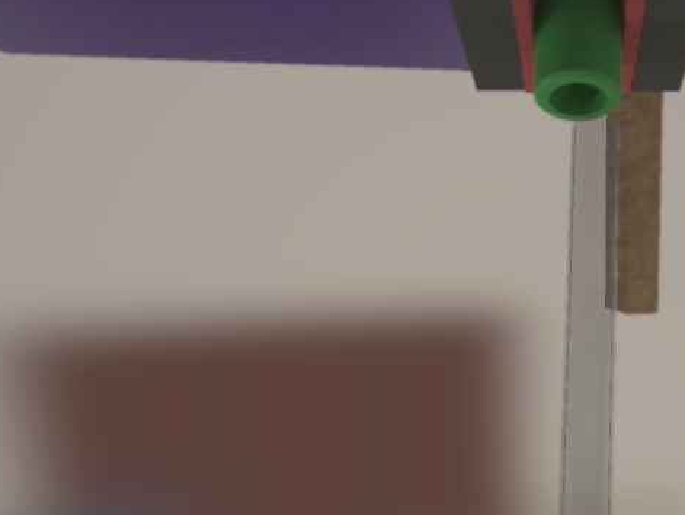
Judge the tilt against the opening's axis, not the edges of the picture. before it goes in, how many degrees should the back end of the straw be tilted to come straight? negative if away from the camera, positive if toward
-6°

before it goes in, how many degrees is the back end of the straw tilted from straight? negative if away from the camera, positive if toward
+6°

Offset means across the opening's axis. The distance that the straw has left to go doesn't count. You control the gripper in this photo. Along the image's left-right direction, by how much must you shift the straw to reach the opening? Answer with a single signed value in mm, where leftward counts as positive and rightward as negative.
+1.7 mm
